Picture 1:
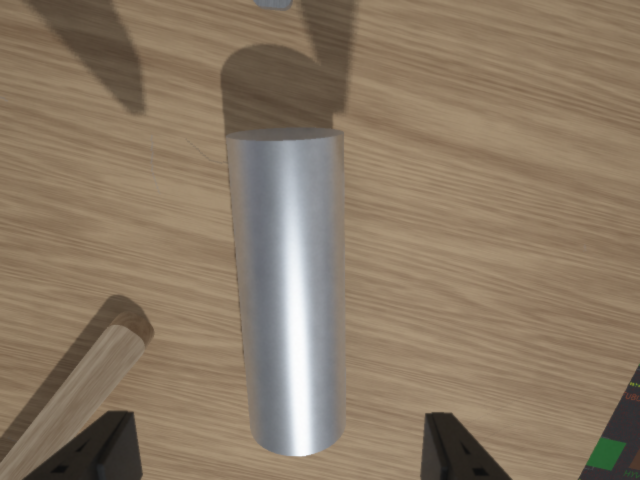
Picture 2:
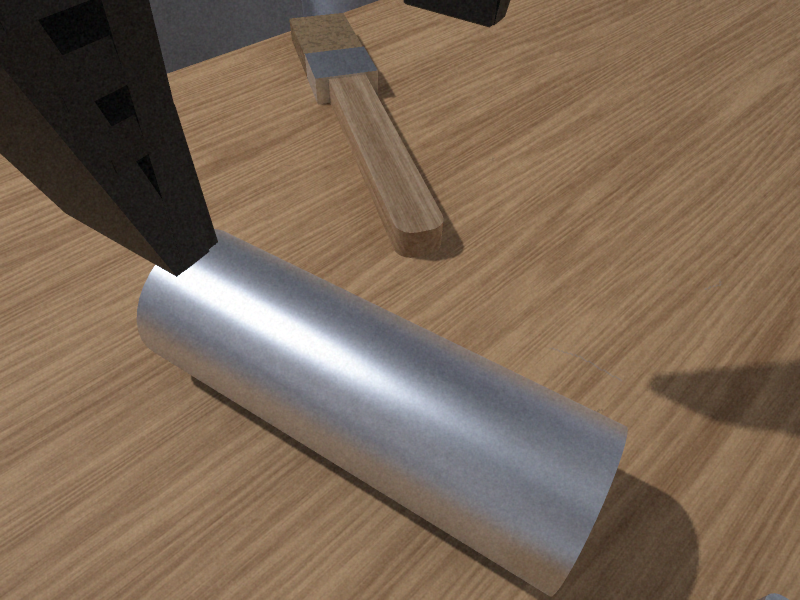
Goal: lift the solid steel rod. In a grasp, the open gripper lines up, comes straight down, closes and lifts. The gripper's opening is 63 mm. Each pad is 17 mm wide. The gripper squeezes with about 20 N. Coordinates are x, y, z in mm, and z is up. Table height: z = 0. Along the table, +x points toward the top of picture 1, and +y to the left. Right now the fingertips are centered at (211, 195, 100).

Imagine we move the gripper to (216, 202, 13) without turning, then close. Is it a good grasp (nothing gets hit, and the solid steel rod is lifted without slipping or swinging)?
Yes

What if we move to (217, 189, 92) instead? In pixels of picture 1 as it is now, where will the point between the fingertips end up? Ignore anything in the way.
(309, 400)

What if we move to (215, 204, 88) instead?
(244, 394)

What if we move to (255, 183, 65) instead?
(331, 213)
